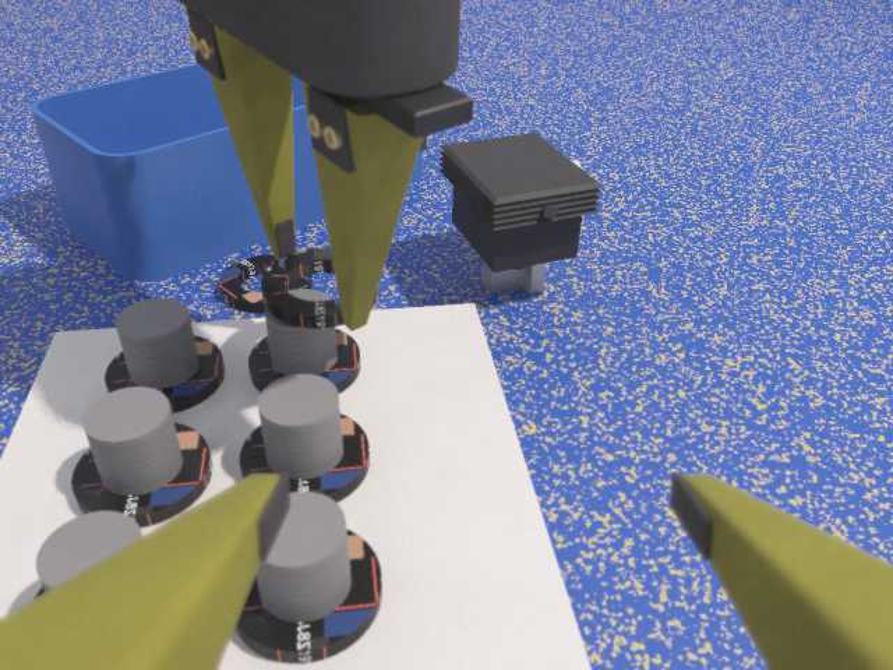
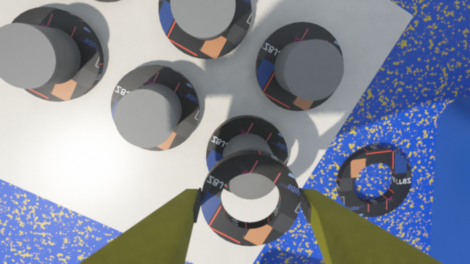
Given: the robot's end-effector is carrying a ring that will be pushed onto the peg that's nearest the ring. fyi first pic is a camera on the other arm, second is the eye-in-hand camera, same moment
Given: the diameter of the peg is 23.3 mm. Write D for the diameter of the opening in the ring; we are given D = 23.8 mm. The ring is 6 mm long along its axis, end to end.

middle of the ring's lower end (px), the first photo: (321, 293)
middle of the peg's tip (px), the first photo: (299, 307)
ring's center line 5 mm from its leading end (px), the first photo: (320, 281)
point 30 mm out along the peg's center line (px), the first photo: (290, 228)
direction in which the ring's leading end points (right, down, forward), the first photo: [-0.03, 0.77, 0.64]
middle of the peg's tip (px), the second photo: (251, 173)
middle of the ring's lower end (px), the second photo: (249, 195)
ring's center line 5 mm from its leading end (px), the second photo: (250, 201)
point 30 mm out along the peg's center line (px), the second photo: (261, 209)
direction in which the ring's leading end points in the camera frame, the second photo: [0.00, -0.22, 0.97]
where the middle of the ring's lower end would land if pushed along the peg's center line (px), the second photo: (249, 192)
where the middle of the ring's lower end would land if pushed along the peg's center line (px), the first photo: (322, 300)
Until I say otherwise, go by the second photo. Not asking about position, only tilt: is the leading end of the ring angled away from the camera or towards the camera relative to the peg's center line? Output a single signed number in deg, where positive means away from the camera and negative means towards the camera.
2
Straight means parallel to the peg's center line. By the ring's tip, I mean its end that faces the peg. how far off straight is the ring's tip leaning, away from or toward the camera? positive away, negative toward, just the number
+2°
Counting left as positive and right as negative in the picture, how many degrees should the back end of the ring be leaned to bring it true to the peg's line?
-3°
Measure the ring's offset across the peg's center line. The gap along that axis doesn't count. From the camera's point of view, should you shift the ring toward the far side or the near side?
The near side
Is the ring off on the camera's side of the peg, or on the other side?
the other side
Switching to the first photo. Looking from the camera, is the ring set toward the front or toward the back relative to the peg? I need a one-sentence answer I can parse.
It is set toward the back.
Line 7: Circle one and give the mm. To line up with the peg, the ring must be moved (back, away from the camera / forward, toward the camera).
Forward, toward the camera, 2.9 mm
